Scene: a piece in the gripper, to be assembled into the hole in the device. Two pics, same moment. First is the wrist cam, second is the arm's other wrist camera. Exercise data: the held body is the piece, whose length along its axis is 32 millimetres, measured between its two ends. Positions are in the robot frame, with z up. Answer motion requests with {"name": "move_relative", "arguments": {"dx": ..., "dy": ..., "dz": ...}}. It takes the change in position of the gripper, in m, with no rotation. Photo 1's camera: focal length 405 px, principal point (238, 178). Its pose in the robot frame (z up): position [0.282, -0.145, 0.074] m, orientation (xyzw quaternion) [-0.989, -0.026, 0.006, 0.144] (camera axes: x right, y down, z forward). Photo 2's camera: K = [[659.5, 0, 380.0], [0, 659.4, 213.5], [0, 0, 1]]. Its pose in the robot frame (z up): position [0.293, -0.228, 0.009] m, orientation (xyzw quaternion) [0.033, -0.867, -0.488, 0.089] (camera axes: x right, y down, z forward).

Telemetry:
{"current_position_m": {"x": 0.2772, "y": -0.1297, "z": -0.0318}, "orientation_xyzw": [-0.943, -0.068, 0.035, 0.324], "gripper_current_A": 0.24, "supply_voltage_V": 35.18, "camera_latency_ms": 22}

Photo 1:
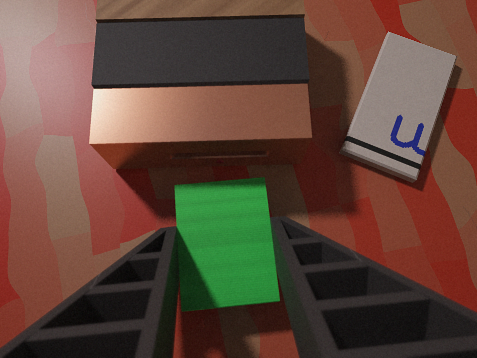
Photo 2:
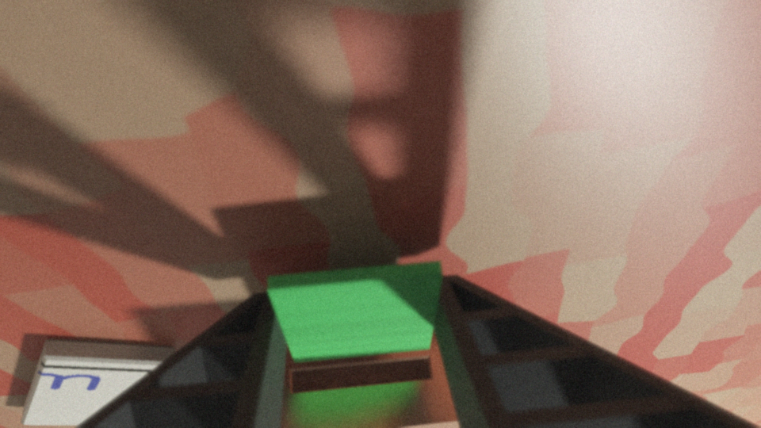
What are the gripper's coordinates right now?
{"x": 0.2772, "y": -0.1297, "z": -0.0318}
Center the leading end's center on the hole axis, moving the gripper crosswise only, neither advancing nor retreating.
{"name": "move_relative", "arguments": {"dx": 0.0000, "dy": 0.0000, "dz": 0.0021}}
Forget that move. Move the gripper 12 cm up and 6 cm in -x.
{"name": "move_relative", "arguments": {"dx": -0.0600, "dy": 0.0000, "dz": 0.1200}}
